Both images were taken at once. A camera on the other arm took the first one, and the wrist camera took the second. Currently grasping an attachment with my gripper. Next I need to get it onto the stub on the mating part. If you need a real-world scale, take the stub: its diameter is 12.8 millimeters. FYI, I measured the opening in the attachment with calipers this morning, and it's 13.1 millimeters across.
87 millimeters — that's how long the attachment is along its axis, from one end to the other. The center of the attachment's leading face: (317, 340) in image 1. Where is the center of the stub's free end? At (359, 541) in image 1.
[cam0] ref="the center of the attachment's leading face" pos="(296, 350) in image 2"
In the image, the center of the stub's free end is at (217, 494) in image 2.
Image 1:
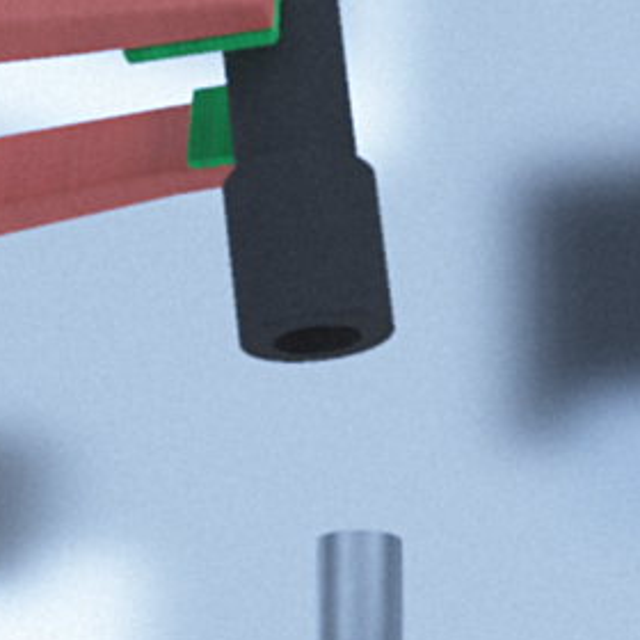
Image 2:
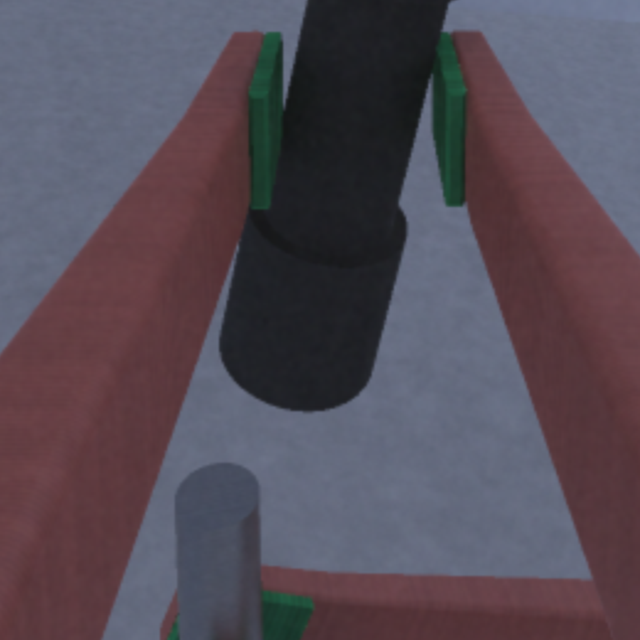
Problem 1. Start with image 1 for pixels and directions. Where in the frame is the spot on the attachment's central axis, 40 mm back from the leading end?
(286, 76)
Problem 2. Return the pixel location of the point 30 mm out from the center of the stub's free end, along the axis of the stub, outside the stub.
(360, 357)
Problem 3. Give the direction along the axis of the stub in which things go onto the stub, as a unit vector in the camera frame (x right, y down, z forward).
[-0.01, 0.96, -0.27]
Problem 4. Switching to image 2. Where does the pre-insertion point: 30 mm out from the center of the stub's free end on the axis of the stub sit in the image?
(212, 316)
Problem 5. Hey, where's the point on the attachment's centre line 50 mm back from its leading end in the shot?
(369, 37)
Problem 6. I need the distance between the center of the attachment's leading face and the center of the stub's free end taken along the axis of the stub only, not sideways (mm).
27 mm
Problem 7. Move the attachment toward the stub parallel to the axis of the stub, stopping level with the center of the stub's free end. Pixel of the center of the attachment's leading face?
(298, 512)
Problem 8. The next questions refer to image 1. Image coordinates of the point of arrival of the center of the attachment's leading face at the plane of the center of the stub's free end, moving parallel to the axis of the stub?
(313, 519)
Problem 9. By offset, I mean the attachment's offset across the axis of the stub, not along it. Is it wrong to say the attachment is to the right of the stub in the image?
Yes
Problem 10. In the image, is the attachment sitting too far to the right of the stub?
No
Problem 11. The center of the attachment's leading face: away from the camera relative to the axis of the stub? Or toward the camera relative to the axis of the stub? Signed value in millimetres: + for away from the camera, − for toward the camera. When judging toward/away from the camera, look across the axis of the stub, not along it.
-11
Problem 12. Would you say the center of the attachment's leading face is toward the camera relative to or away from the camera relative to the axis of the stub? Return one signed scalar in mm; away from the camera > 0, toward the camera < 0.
-11
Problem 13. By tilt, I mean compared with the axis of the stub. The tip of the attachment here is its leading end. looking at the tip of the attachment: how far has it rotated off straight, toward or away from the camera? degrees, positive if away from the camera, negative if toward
+10°
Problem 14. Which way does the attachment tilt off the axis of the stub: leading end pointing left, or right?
Right
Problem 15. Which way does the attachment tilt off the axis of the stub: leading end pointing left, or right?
Right
